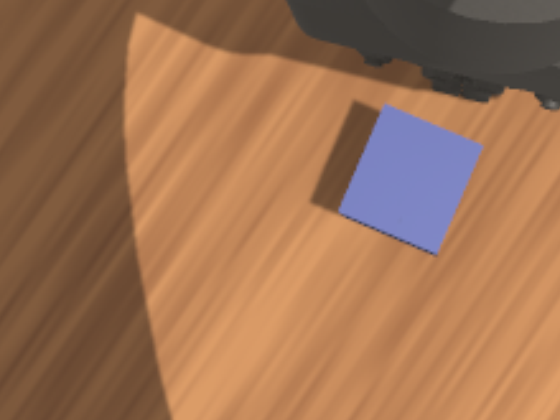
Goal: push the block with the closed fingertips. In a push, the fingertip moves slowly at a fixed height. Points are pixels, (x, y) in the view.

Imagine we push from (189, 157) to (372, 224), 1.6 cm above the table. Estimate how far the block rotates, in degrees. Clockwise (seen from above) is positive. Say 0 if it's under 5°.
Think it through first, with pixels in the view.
In the view, it goes mostly right.
The center of mass is at (411, 182).
The push's line passes below the center of mass.
Pushing right, below the center of mass, turns it counterclockwise.
Answer: -26
